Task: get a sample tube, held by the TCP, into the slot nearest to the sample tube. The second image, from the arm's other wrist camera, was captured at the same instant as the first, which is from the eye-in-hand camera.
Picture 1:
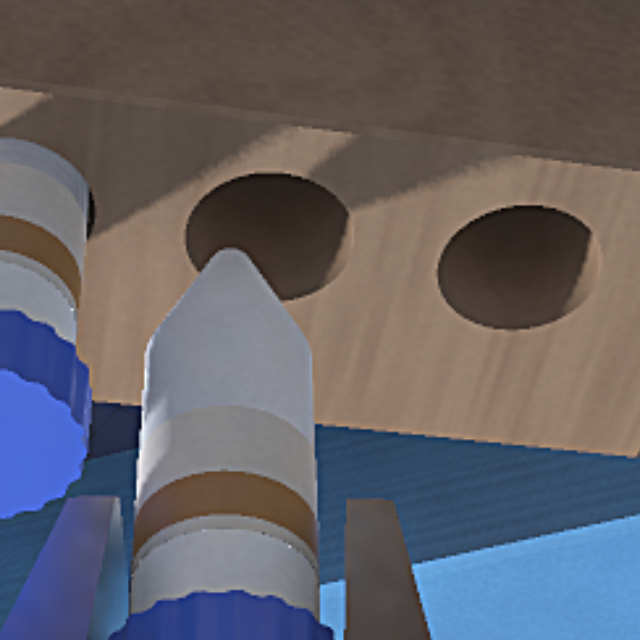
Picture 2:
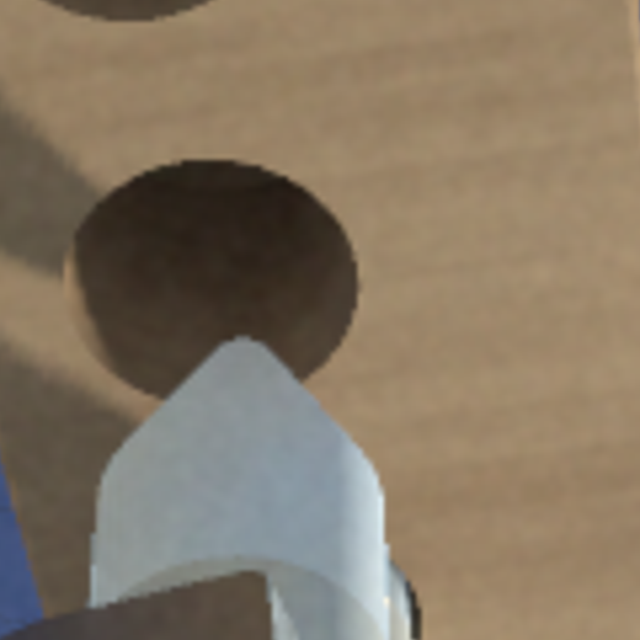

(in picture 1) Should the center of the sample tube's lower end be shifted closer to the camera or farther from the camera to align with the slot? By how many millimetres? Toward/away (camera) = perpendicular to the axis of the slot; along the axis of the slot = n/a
0.5 mm closer
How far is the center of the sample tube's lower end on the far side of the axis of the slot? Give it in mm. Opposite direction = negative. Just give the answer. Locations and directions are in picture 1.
0.5
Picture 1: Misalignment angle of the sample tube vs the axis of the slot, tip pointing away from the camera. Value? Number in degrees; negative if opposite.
1
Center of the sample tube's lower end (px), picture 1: (230, 263)
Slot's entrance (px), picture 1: (269, 239)
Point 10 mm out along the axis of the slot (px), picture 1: (271, 324)
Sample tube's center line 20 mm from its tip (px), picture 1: (227, 445)
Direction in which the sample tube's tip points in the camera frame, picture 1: [-0.04, -0.71, 0.71]
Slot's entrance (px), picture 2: (211, 286)
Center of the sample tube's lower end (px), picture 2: (243, 367)
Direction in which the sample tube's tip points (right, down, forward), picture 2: [-0.04, -0.61, 0.79]
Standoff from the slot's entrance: 2.4 mm
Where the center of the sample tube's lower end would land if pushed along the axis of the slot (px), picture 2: (242, 337)
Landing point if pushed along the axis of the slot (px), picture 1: (230, 243)
